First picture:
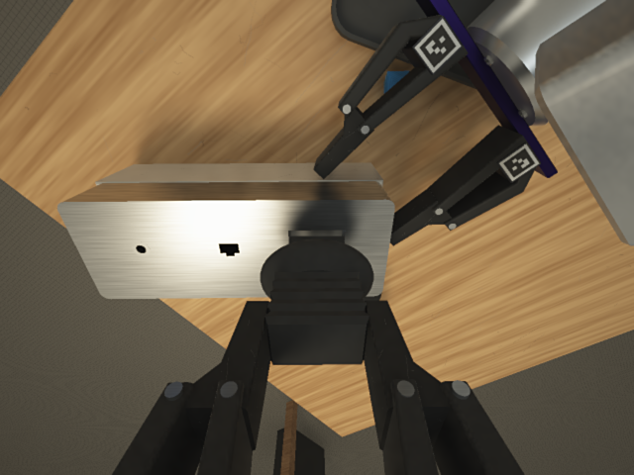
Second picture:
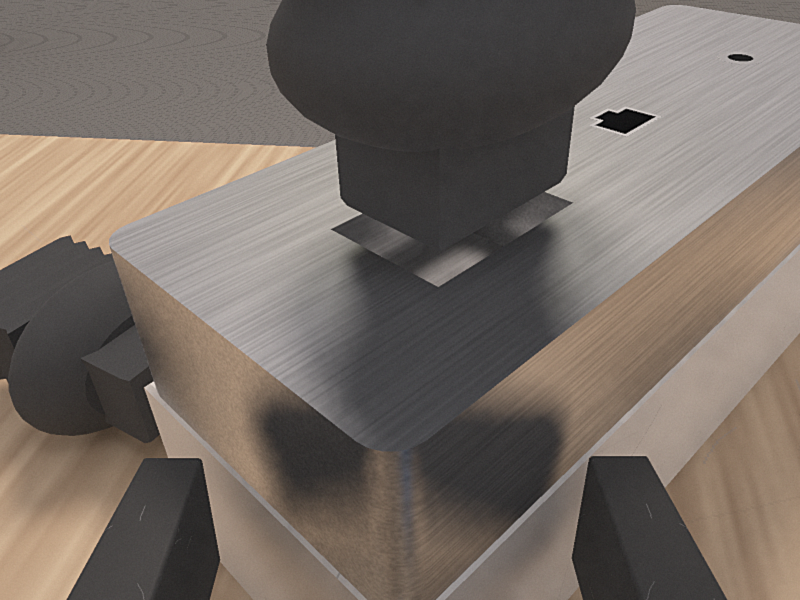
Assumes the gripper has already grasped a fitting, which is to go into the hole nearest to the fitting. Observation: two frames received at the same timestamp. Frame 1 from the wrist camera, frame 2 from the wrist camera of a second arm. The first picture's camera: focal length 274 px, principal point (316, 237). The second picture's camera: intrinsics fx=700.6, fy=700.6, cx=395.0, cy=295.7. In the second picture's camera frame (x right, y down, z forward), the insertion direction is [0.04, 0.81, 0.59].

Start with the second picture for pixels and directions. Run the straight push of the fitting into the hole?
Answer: Yes. It's lined up and straight, so guide it straight in.
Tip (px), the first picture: (316, 250)
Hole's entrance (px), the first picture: (316, 247)
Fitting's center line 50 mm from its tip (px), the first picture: (317, 312)
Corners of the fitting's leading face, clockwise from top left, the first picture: (291, 236), (341, 235), (340, 264), (293, 265)
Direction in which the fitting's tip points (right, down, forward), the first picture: [0.00, -0.49, 0.87]
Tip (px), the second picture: (455, 194)
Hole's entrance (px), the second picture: (454, 215)
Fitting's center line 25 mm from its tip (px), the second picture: (458, 35)
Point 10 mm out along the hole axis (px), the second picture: (454, 160)
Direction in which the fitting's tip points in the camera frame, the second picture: [0.03, 0.81, 0.58]
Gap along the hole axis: 4.1 mm
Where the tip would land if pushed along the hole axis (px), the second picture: (455, 216)
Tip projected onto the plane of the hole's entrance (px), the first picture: (316, 247)
